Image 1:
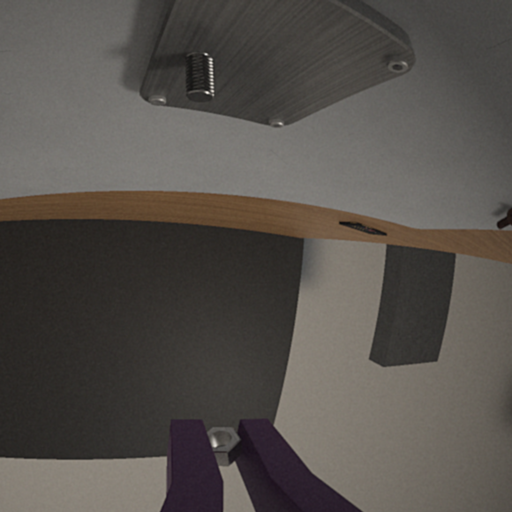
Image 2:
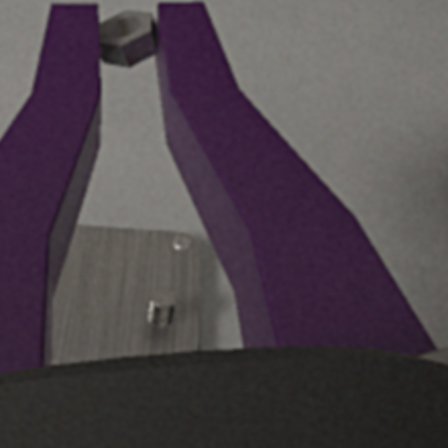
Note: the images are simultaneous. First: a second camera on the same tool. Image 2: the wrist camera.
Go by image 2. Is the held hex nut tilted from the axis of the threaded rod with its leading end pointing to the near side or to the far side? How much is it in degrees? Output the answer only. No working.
near side, 2°

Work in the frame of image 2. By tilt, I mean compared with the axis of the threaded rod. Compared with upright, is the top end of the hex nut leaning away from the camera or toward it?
away

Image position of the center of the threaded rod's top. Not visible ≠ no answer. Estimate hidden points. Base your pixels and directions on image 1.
(199, 97)

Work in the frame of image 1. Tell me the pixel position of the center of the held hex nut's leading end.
(219, 438)

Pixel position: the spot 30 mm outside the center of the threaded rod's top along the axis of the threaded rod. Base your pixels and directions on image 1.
(198, 232)

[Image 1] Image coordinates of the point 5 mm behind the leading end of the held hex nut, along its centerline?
(221, 452)

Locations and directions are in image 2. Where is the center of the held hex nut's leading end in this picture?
(132, 50)

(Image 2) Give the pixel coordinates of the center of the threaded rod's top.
(163, 297)

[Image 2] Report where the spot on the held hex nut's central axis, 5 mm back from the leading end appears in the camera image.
(123, 27)

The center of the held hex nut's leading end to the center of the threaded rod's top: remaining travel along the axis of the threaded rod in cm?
7.8 cm

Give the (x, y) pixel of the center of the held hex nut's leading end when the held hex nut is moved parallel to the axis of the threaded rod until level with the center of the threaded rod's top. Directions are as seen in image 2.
(118, 296)

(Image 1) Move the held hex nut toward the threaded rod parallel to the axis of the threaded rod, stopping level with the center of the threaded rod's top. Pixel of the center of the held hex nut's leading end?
(246, 105)
